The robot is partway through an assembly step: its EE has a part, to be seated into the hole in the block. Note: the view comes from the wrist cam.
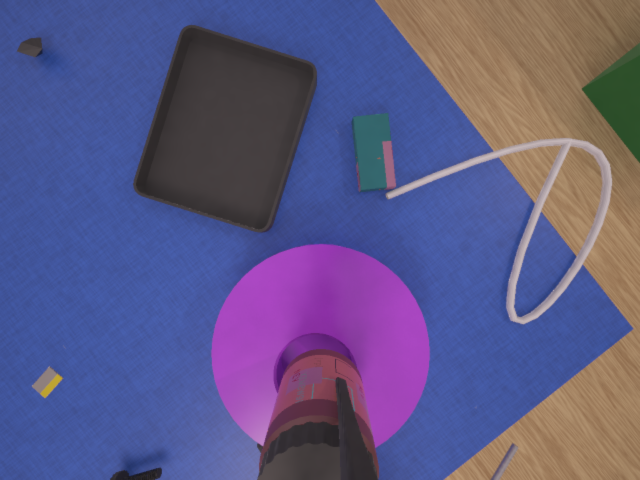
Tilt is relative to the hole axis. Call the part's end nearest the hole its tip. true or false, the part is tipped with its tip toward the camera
true

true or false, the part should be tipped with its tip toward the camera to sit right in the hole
false

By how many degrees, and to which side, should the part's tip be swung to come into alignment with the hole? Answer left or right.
2 degrees, left

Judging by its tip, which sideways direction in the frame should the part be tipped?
Left

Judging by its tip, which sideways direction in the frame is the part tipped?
Right

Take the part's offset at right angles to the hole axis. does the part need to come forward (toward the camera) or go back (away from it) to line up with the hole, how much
forward, 2 mm

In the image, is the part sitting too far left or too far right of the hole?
Right

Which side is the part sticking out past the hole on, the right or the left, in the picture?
right
